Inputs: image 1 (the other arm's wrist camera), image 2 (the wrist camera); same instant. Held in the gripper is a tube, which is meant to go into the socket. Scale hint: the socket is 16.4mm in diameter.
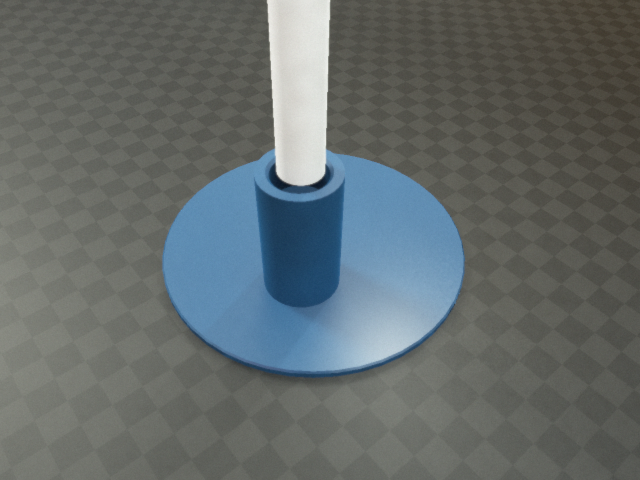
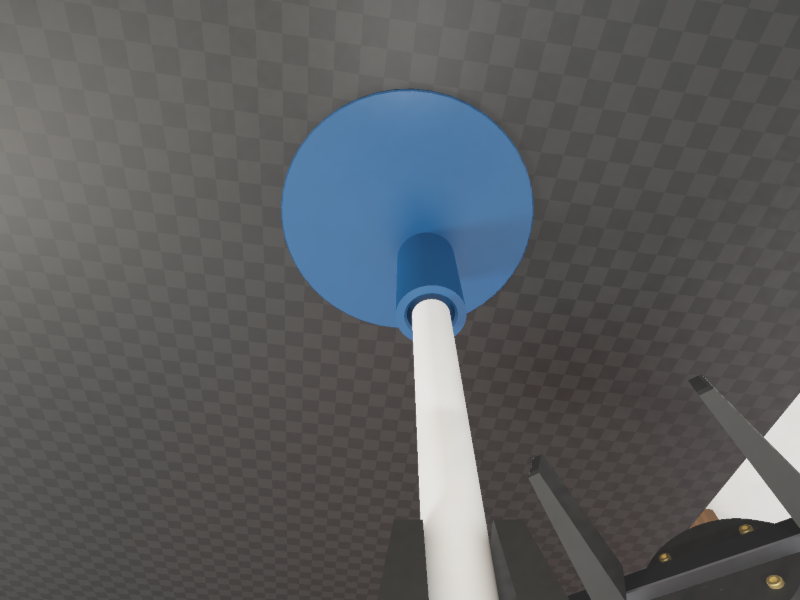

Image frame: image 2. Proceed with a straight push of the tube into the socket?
Yes. It's lined up and straight, so push it straight in.
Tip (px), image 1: (300, 169)
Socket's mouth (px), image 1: (299, 171)
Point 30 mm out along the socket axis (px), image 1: (297, 66)
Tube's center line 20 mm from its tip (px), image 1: (300, 103)
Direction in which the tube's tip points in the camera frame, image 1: [-0.03, 0.70, 0.72]
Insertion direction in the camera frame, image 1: [-0.02, 0.70, 0.71]
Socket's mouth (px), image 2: (431, 316)
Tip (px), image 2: (431, 315)
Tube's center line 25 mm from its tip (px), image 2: (436, 363)
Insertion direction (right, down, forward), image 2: [0.01, -0.53, 0.85]
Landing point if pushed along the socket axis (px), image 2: (431, 314)
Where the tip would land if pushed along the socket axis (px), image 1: (300, 170)
